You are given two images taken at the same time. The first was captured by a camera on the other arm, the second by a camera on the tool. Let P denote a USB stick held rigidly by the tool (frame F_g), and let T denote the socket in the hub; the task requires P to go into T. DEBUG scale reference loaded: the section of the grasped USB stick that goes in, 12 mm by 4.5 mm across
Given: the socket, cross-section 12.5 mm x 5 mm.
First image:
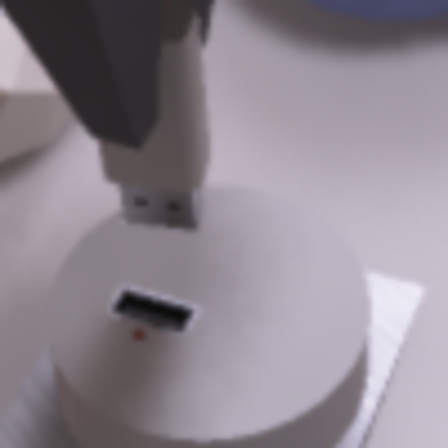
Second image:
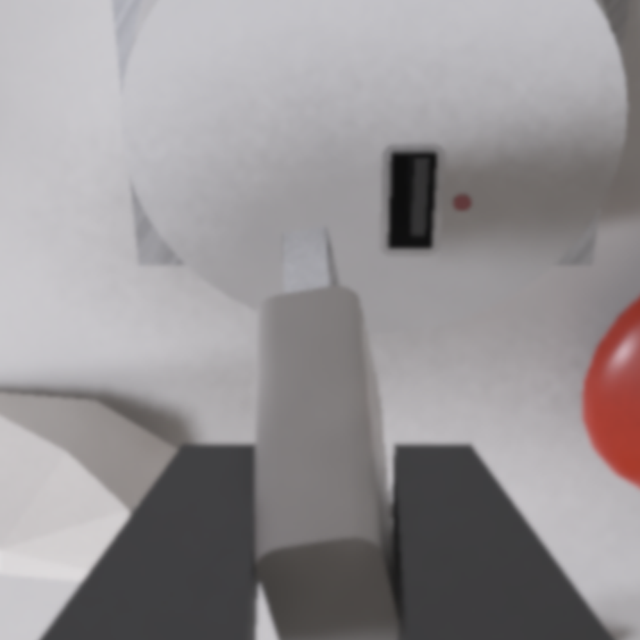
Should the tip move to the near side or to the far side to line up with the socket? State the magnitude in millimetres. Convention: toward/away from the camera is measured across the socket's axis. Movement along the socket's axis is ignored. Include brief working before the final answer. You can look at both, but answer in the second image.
The second image: tip at (315, 275), socket at (412, 201)
The first image: tip at (164, 217), socket at (153, 310)
Let g be the gap along the axis, d the offset away from the second image's camera, and s the offset to the right in the second image
s ≈ -10.2 mm
In the second image it looks 6.6 mm out along the axis: 0.55 g + 0.83 d + 0.05 s = 6.6
In the first image it looks 3.3 mm across the axis (right is positive): -0.9 d - 0.44 s = 3.3
Solving: g = 10.9 mm, d = 1.3 mm
=> near side, 1.3 mm

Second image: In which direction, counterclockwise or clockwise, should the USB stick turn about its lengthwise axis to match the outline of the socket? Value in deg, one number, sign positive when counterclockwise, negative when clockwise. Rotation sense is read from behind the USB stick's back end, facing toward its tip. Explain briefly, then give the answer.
Across its tip, its midline runs from (293, 279) to (337, 272)
Matched to the socket, that would run from (293, 276) to (338, 275)
So it's rolled about 10° counterclockwise
=> -10

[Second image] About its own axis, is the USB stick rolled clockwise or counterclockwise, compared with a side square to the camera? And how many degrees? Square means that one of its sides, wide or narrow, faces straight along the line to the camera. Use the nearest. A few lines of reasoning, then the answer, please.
Across its tip, its midline runs from (293, 279) to (337, 272)
Square to the camera, that would run from (293, 277) to (338, 274)
So it's rolled about 9° counterclockwise
=> counterclockwise, 9 degrees

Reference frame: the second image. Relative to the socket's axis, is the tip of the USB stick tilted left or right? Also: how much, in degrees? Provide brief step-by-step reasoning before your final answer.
Tip at (315, 275)
30 mm back along its center line: (325, 486)
If it were straight, that would be at (313, 484)
The difference has a component of 12.1 px right
At about 11.78 px/mm, that's 12.1 / 11.78 = 1.0 mm
Its back end leans asin(1.0 / 30) = 2° that way, so its tip points left
=> left, 2 degrees

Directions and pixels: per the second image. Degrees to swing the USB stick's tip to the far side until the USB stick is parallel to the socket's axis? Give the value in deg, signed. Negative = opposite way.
1

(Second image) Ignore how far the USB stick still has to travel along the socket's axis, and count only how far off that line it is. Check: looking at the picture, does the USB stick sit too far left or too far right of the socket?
Too far left

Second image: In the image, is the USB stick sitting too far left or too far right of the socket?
Left

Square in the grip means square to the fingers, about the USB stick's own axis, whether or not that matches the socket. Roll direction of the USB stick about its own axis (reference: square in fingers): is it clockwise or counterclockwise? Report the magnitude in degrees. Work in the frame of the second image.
counterclockwise, 10 degrees
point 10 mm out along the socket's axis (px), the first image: (148, 270)
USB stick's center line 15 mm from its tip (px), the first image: (156, 153)
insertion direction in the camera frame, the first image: [-0.02, 0.70, 0.71]
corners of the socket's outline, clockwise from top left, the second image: (390, 150), (438, 150), (432, 249), (386, 249)
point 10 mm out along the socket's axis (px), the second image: (416, 256)
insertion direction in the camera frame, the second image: [0.00, -0.63, 0.78]
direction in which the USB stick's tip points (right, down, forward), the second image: [-0.03, -0.63, 0.77]
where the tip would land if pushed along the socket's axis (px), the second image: (316, 215)
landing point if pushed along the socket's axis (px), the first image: (168, 261)

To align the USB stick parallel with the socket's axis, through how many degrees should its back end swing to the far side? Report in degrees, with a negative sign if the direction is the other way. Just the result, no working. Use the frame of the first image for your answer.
1
